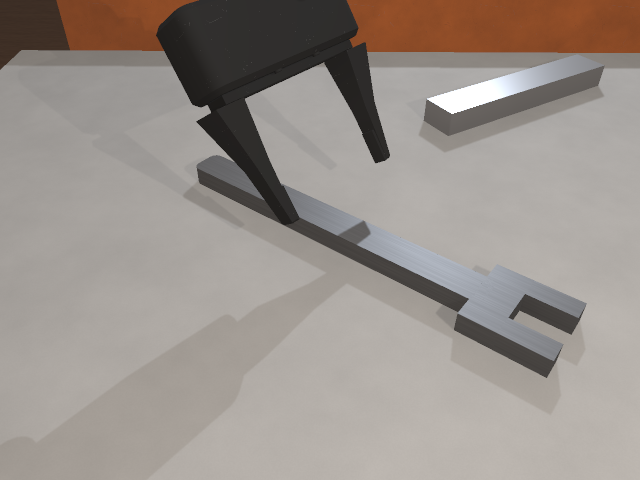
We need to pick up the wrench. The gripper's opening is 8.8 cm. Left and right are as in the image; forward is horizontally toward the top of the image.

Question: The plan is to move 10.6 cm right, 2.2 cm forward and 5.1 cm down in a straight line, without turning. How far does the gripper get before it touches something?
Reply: About 6.0 cm
